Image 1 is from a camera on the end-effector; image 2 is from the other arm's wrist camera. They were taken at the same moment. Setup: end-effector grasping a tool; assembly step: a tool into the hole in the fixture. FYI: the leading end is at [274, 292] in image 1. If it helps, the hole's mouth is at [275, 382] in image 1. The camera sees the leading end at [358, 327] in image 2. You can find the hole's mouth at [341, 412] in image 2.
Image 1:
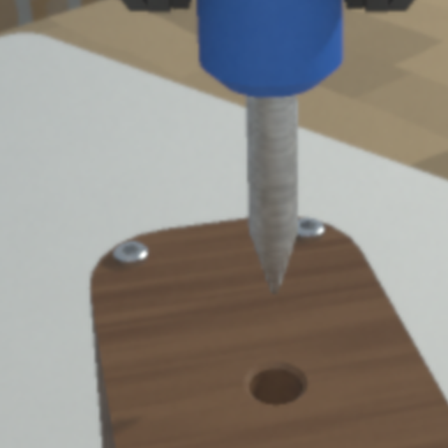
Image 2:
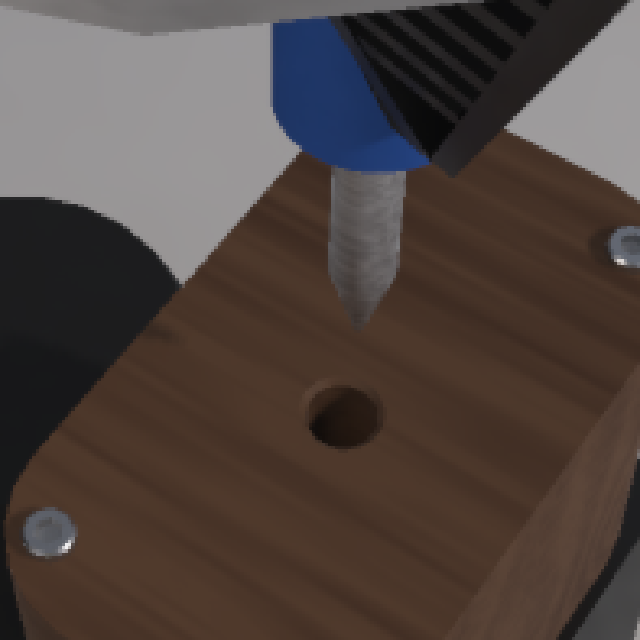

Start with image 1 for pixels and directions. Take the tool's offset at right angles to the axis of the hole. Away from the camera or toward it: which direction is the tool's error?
Away from the camera.

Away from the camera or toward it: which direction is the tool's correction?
Toward the camera.

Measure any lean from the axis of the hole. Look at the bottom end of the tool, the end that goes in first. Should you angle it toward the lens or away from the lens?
away

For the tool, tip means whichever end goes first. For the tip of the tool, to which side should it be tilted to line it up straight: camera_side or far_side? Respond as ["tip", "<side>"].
["tip", "far_side"]
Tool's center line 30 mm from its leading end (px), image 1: [270, 13]
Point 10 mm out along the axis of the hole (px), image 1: [276, 303]
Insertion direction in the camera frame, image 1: [0.00, 0.92, 0.40]
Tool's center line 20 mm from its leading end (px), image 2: [370, 151]
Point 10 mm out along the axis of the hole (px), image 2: [343, 342]
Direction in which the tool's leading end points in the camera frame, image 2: [0.05, 0.67, 0.74]
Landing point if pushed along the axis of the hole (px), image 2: [355, 400]
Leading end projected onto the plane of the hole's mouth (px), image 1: [274, 372]

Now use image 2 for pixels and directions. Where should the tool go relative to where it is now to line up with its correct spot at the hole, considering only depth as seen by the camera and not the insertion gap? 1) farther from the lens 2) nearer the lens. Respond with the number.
2
